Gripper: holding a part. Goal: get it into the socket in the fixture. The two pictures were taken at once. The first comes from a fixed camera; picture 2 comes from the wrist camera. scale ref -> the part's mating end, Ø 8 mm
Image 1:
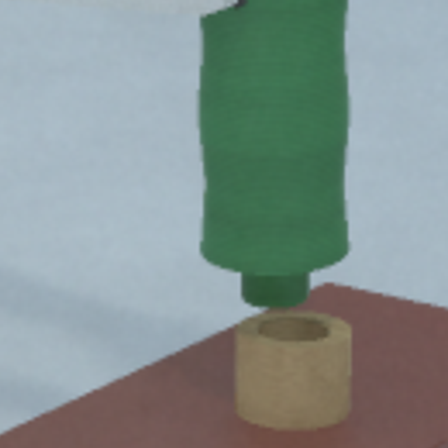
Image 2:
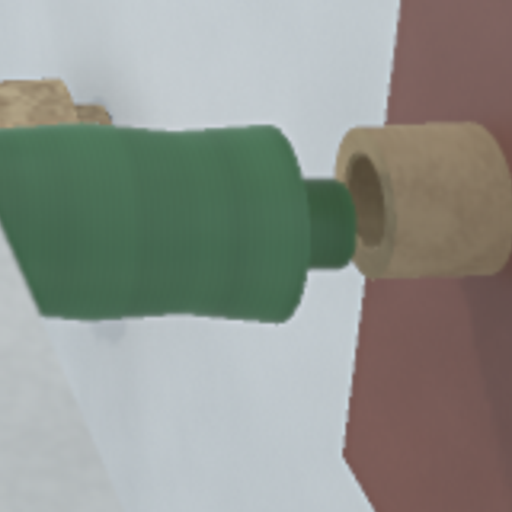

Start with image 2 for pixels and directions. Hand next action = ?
Tilt the part's tail end 3° down in the image, pivoting on its leading end. Shift the part 2 mm up in the image and 2 mm away from the camera. Then guide it straight in.
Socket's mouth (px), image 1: (294, 329)
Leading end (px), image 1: (275, 297)
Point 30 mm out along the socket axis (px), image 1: (302, 76)
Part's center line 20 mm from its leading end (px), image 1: (273, 132)
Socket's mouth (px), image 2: (363, 202)
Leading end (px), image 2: (338, 224)
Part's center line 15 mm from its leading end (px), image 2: (167, 222)
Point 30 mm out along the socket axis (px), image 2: (25, 214)
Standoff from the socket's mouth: 3 mm
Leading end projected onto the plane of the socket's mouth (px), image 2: (376, 222)
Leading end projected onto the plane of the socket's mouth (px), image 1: (274, 323)
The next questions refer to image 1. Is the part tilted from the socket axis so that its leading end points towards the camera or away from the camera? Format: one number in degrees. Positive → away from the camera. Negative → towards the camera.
3
